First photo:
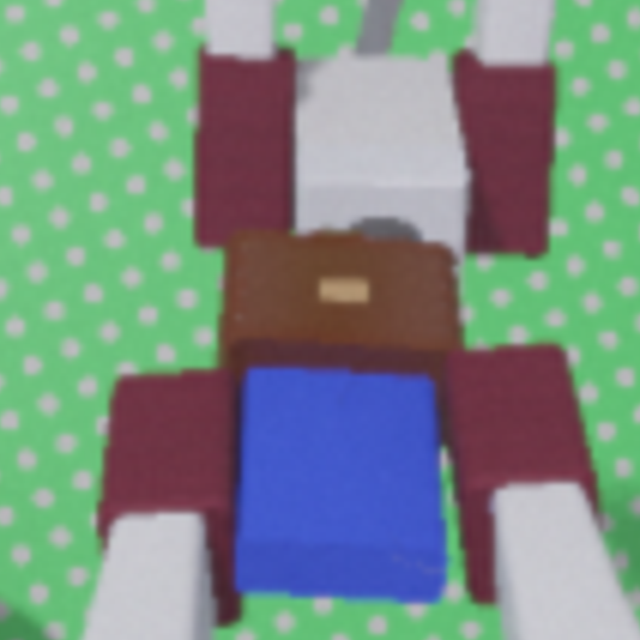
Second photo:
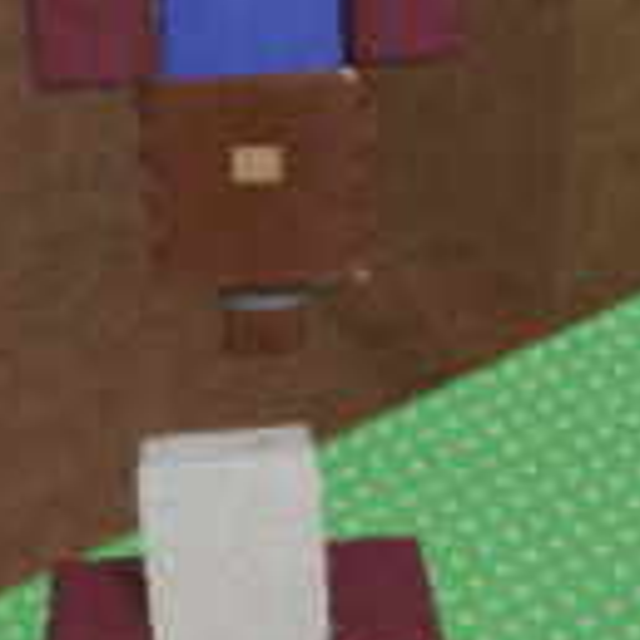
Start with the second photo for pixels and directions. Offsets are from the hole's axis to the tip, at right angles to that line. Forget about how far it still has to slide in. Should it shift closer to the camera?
No
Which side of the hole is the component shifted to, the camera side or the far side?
The camera side, 3 mm.
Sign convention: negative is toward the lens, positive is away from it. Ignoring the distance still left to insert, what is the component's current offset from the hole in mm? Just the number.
-3
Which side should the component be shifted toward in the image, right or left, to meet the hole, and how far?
Left, 4 mm
